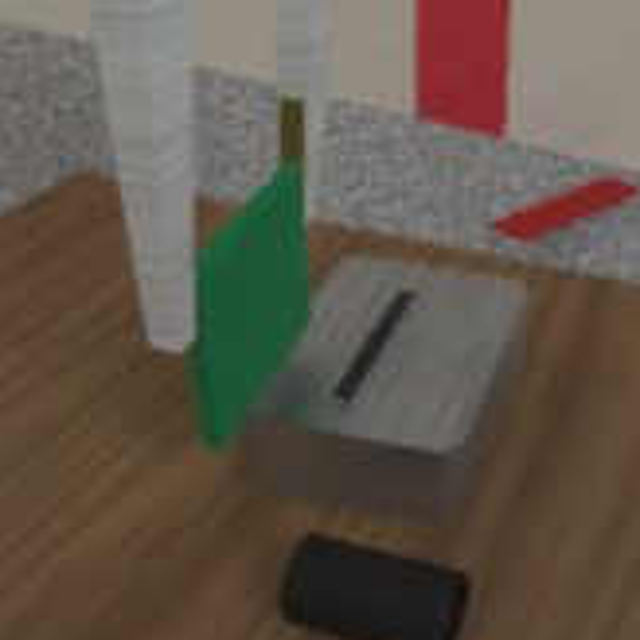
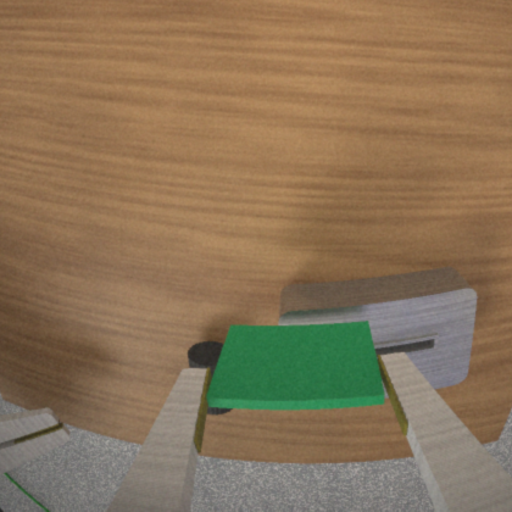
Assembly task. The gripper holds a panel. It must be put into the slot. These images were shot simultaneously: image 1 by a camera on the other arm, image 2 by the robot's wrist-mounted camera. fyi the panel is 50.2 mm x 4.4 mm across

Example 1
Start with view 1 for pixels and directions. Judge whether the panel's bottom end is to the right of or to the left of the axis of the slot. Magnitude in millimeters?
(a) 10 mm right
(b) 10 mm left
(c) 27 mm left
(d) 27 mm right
c
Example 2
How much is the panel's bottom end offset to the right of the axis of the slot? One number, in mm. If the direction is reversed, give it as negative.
-27
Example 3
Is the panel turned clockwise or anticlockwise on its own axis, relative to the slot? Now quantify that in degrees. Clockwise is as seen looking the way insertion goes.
0°
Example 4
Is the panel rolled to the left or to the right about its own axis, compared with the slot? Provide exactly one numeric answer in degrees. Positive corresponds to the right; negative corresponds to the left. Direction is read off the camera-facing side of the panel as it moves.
0
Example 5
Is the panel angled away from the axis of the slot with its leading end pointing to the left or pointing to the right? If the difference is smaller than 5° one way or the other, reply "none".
none
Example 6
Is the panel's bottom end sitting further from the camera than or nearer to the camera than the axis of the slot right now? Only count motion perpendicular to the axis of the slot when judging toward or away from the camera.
Nearer
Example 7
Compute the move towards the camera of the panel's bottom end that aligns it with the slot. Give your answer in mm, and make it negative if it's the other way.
-18
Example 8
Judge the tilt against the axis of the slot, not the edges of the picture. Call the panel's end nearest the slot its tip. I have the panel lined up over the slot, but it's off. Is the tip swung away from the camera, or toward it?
Away from the camera.
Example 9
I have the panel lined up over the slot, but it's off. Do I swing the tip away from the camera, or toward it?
Toward the camera.
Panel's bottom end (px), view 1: (261, 379)
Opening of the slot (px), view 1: (376, 340)
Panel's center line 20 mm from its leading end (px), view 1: (253, 304)
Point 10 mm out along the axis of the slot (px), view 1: (376, 305)
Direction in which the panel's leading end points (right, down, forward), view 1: [0.01, 0.90, 0.43]
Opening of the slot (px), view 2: (372, 353)
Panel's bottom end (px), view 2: (299, 329)
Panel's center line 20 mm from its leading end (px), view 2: (297, 361)
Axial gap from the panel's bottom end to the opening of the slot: 3 mm
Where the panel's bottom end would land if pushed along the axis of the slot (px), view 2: (299, 325)
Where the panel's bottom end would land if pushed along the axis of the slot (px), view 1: (262, 389)
